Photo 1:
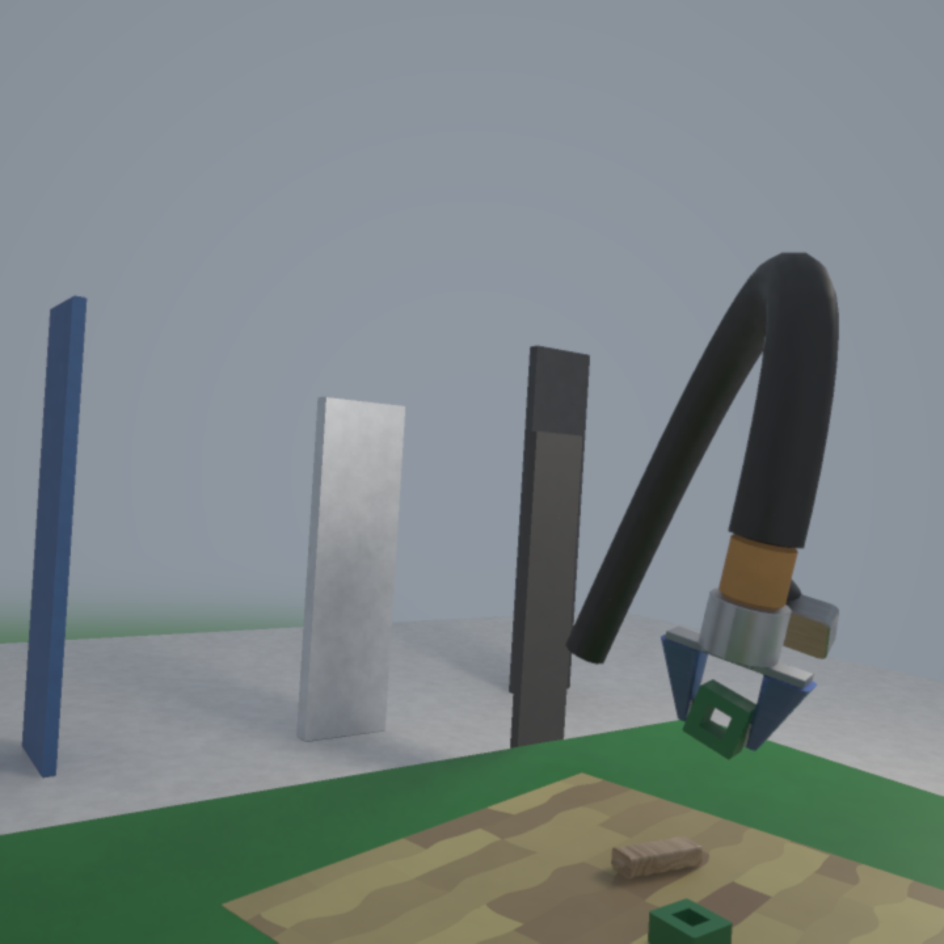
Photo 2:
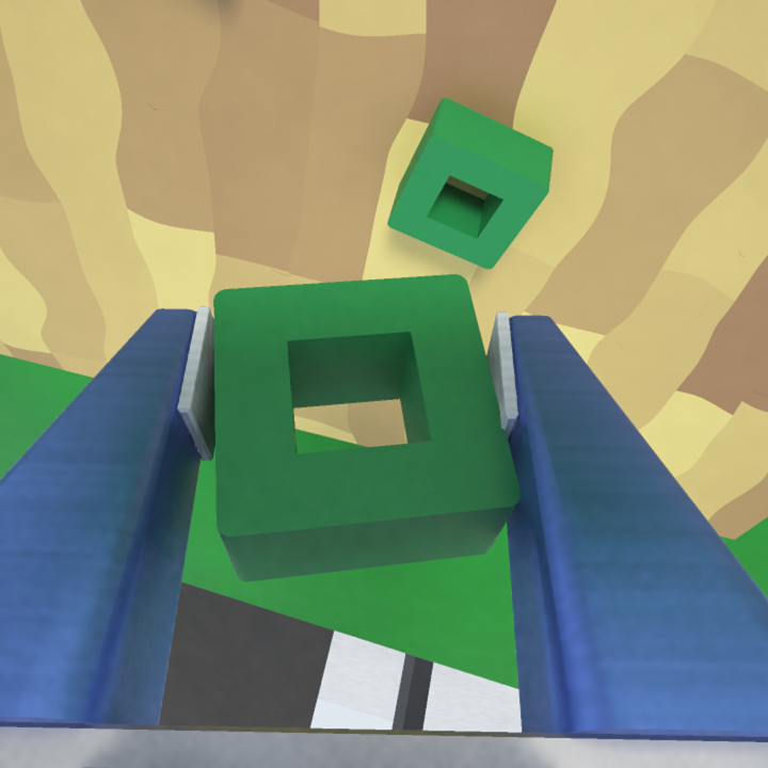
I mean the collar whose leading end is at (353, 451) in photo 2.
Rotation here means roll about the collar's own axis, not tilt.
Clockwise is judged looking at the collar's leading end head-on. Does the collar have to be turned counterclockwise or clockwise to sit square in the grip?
counterclockwise
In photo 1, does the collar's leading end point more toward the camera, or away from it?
toward
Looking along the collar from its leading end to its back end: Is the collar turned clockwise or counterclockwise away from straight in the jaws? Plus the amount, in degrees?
9° clockwise
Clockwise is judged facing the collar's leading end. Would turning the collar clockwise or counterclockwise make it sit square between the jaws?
counterclockwise
